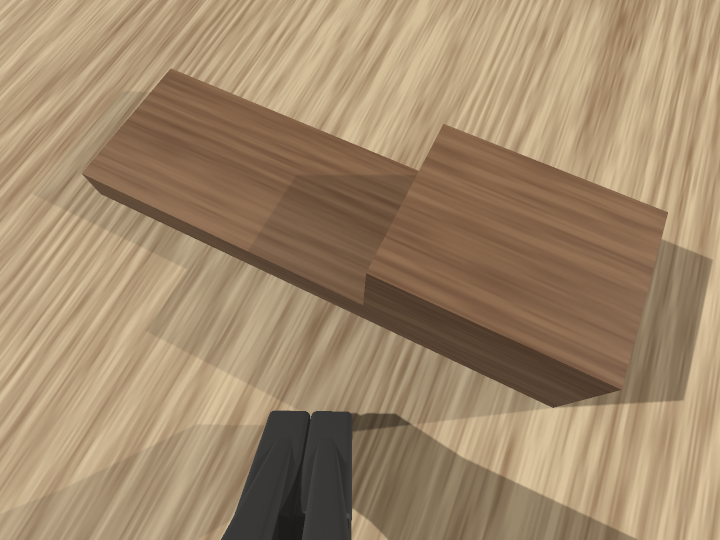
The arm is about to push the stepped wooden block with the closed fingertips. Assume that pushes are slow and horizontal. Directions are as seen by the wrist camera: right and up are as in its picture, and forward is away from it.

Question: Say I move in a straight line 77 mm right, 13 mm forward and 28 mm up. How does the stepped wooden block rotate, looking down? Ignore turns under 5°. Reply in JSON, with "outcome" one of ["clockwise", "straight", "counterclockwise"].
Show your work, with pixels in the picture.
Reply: The push goes from [310, 438] to [583, 326].
In the picture, it goes mostly right.
The center of mass is at [407, 237]. Projected to the push's height, it's at [405, 244].
The push's line passes below the center of mass.
Pushing right, below the center of mass, turns it counterclockwise.
Answer: {"outcome": "counterclockwise"}
